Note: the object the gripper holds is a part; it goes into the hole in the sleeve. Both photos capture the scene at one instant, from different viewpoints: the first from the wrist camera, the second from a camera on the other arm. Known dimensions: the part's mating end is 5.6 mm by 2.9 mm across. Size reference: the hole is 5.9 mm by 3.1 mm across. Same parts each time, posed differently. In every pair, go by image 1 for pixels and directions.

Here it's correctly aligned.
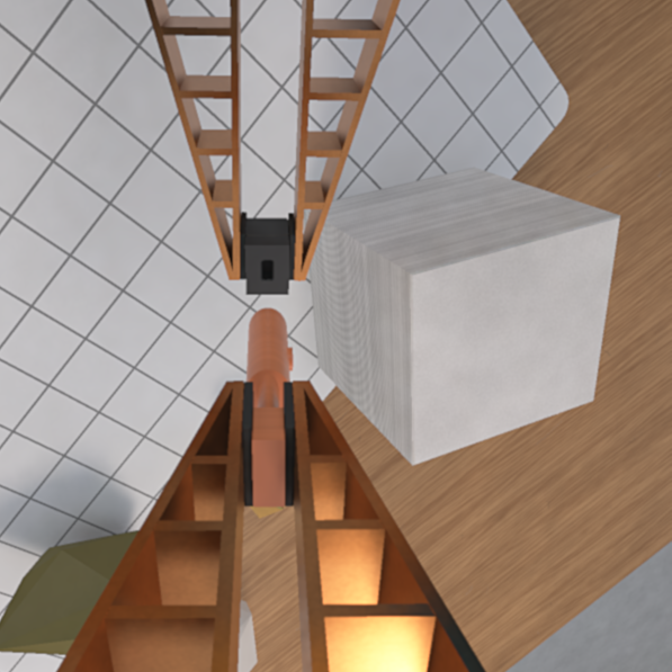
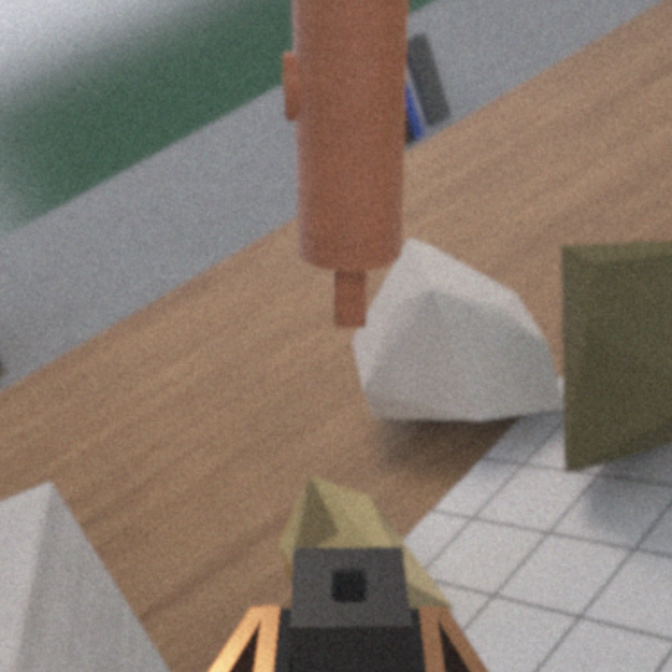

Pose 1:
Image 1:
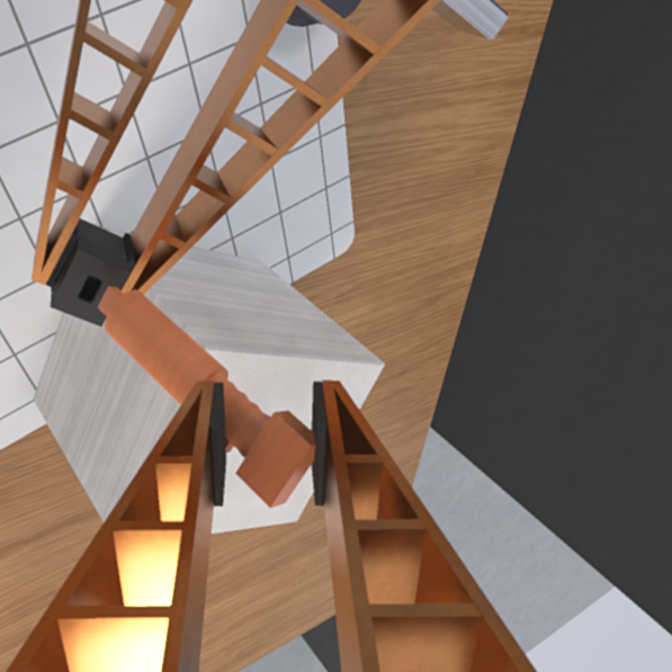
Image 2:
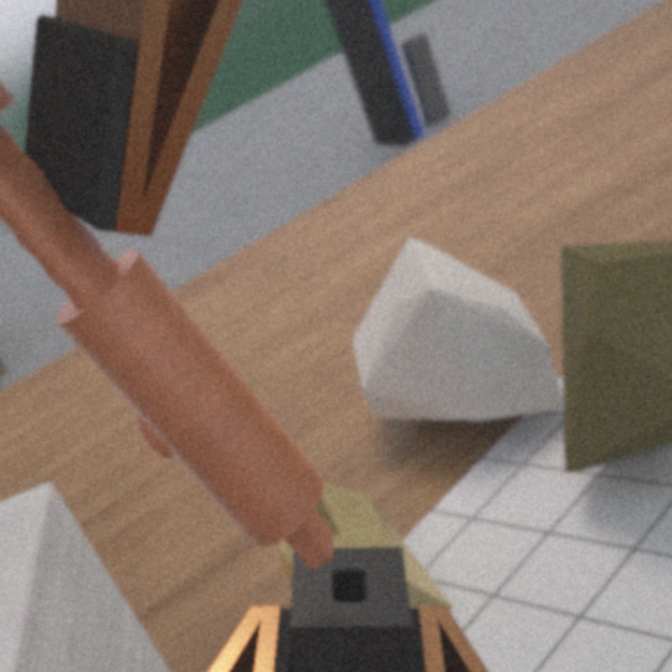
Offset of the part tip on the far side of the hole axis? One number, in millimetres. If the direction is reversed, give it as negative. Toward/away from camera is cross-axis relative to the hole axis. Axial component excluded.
-0.3
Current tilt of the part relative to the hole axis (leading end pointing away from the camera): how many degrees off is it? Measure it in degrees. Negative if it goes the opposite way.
-19
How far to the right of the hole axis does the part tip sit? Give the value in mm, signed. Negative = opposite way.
3.4
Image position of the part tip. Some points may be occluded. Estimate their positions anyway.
(107, 297)
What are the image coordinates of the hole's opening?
(90, 289)
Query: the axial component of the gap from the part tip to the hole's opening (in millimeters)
5.5

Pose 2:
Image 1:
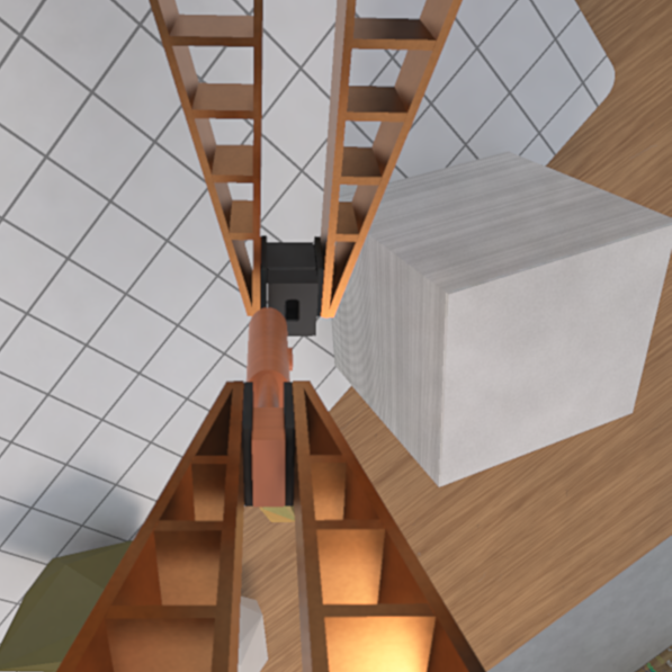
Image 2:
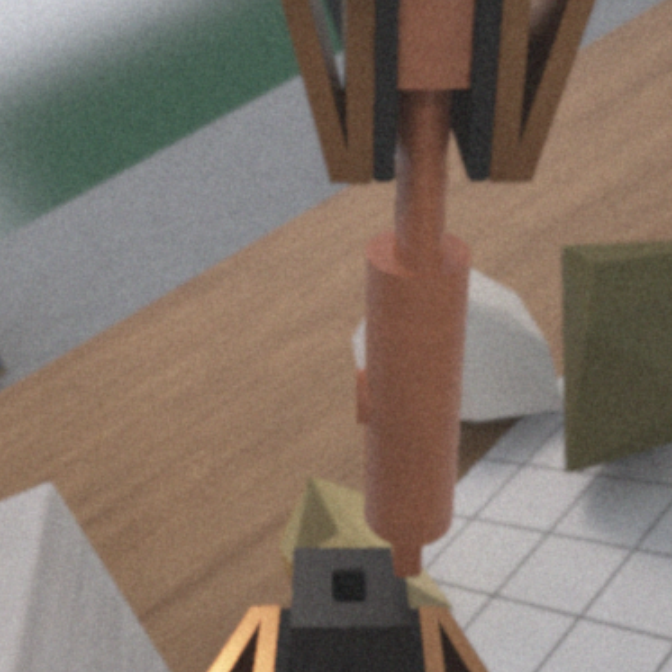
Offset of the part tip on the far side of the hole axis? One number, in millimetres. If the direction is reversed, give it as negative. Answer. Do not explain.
0.4
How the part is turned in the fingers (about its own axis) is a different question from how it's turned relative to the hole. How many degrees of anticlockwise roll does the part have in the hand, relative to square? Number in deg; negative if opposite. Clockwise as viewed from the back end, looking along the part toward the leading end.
0
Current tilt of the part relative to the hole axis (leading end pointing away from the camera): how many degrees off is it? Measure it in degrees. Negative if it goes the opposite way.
5
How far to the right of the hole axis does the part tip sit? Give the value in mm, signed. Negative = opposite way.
-5.9
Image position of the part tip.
(267, 318)
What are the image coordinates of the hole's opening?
(292, 310)
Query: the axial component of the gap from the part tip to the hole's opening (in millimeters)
2.4

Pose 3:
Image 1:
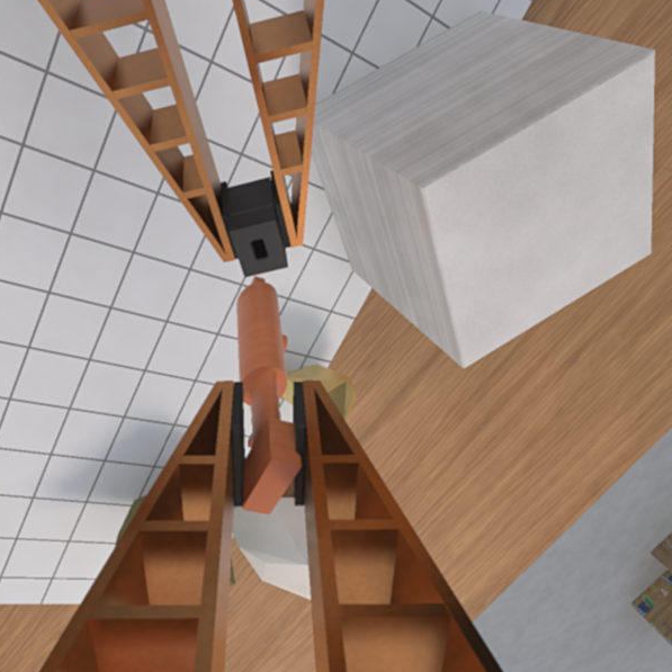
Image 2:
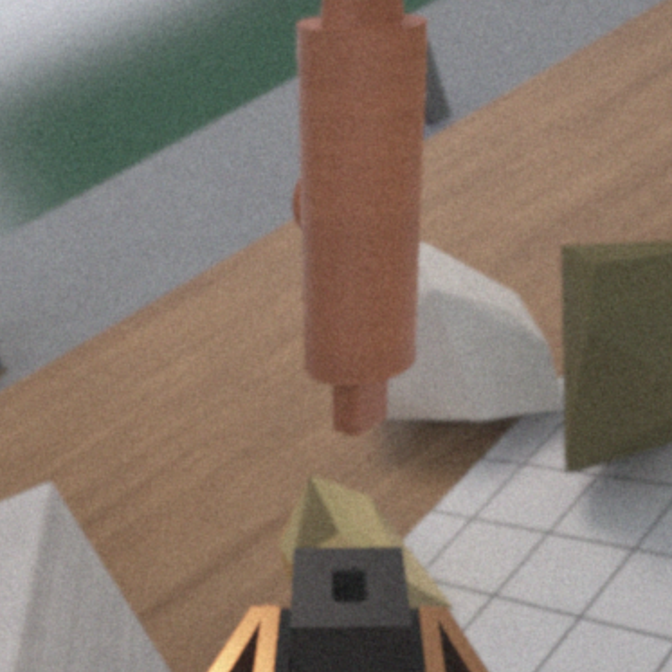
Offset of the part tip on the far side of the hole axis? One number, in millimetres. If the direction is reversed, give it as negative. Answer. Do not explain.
-3.6
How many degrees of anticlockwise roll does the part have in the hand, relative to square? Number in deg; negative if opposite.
-22
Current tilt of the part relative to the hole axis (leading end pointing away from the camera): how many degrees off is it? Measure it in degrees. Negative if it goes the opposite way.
0
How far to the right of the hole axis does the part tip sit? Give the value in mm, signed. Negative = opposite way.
-1.6
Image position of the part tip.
(255, 286)
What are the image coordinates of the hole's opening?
(259, 249)
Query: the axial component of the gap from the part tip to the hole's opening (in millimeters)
20.3

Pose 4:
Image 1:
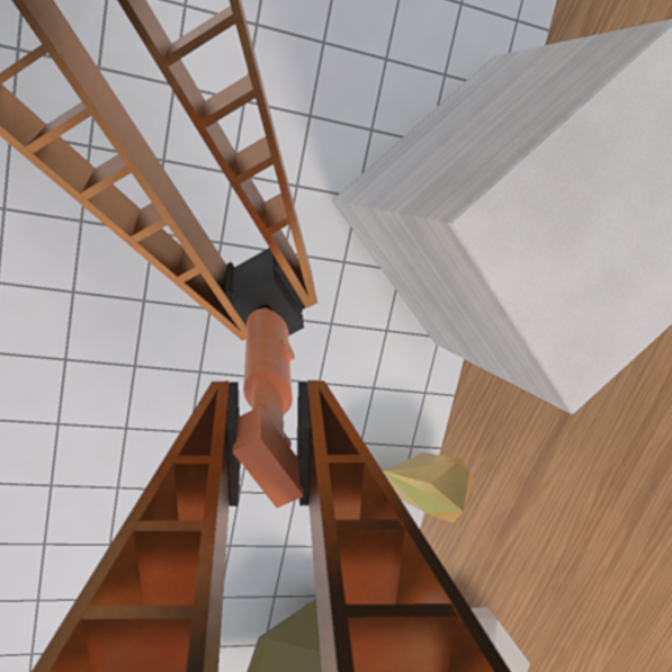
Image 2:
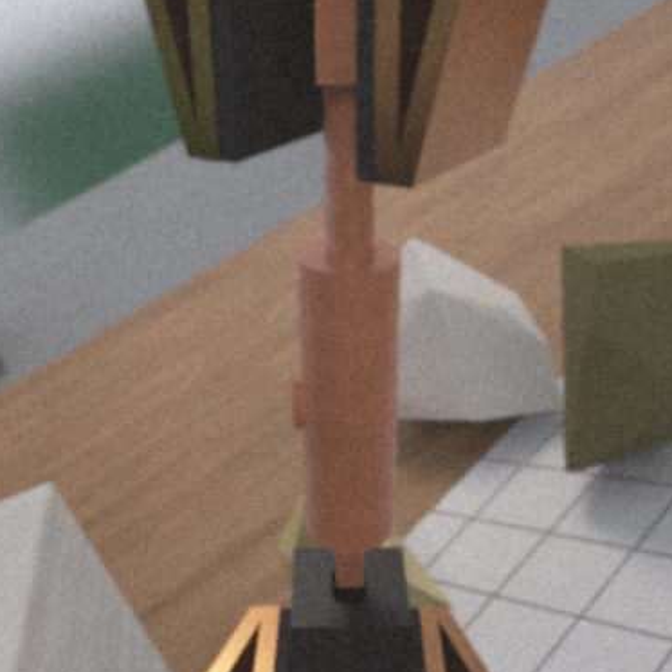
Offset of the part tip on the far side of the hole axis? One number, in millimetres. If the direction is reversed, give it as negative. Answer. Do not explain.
-0.1
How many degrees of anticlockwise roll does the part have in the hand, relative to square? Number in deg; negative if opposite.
30
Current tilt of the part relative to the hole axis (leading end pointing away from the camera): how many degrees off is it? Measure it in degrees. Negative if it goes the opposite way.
0
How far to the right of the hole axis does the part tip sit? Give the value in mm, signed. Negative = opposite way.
-0.1
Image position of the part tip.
(267, 318)
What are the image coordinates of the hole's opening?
(267, 316)
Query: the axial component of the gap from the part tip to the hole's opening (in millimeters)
1.6
